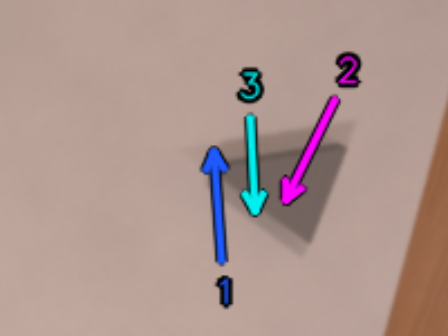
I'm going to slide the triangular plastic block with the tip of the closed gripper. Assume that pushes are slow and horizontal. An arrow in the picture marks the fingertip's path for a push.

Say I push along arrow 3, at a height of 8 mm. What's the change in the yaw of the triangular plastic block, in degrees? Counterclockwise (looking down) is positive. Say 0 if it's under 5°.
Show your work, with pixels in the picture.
The push goes from (250, 117) to (255, 211).
In the picture, it goes mostly down.
The center of mass is at (285, 185).
The push's line passes left of the center of mass.
Pushing down, left of the center of mass, turns it counterclockwise.
Answer: 50
